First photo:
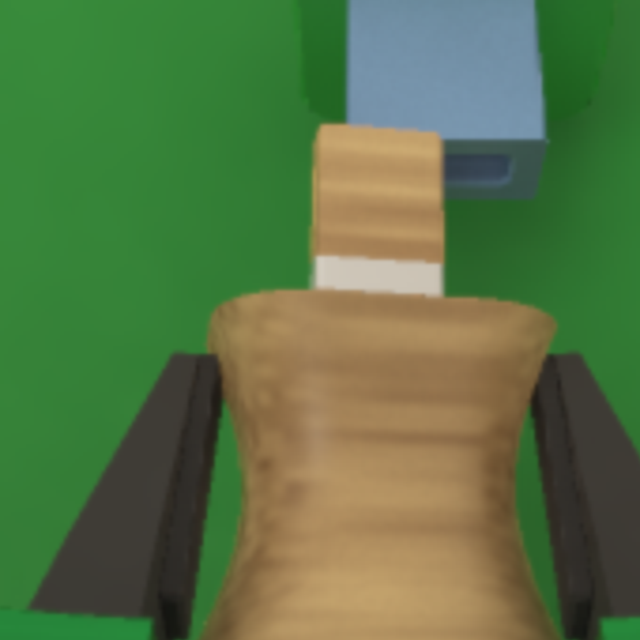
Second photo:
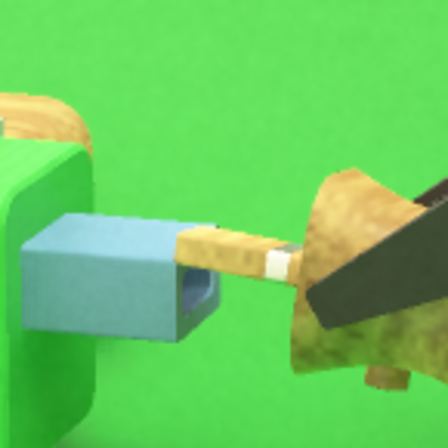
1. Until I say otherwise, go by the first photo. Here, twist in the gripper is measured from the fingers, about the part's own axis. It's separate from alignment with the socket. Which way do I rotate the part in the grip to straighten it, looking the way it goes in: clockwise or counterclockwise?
counterclockwise
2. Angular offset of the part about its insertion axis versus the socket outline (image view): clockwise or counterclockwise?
clockwise
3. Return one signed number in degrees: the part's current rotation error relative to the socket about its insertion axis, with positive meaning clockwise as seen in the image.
10
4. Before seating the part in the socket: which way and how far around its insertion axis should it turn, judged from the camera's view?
counterclockwise 10°
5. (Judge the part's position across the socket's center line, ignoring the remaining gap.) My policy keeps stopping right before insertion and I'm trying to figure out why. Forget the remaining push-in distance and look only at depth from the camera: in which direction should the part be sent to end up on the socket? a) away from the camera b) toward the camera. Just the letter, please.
a
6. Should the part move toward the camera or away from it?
away
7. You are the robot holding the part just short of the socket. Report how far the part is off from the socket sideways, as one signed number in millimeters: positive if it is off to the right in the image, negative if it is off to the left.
-7.0 mm
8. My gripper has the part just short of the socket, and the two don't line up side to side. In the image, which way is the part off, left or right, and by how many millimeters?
Left, 7.0 mm
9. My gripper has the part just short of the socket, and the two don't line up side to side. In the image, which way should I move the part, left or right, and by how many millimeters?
Right, 7.0 mm
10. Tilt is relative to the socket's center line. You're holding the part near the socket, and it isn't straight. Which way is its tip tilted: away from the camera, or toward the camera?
toward
